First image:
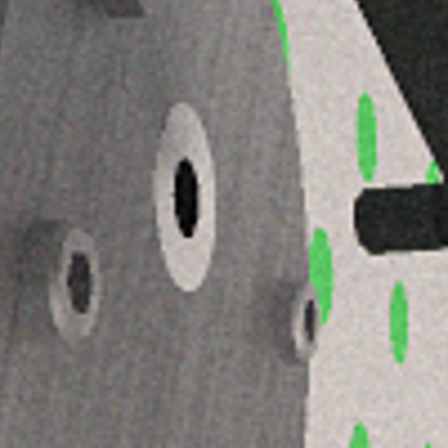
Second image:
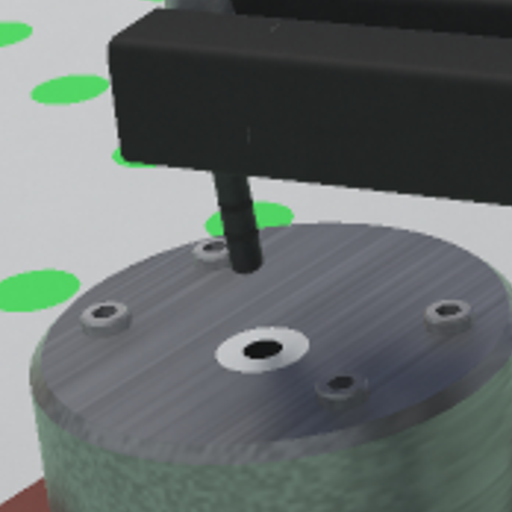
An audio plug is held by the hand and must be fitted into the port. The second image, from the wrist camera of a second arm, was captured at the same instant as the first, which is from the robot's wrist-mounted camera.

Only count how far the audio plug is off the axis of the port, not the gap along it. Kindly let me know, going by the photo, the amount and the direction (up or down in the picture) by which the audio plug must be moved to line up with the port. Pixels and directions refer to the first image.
Up, 1.2 mm
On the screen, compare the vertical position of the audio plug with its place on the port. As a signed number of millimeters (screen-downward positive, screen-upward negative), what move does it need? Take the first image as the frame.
-1.2 mm
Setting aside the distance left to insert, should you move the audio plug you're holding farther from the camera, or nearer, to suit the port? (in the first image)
Nearer
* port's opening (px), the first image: (185, 198)
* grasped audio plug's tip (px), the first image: (358, 222)
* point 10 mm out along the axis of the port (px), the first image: (376, 200)
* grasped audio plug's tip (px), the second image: (248, 268)
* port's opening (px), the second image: (262, 349)
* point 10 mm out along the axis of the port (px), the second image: (251, 263)
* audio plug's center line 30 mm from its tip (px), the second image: (198, 11)
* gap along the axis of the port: 8.9 mm
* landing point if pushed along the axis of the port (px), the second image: (257, 344)
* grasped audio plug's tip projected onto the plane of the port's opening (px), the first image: (190, 221)
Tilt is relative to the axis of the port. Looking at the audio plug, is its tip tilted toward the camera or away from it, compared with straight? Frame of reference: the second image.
away
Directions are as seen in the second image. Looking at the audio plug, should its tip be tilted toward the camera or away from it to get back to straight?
toward
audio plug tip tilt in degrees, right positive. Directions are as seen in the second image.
3
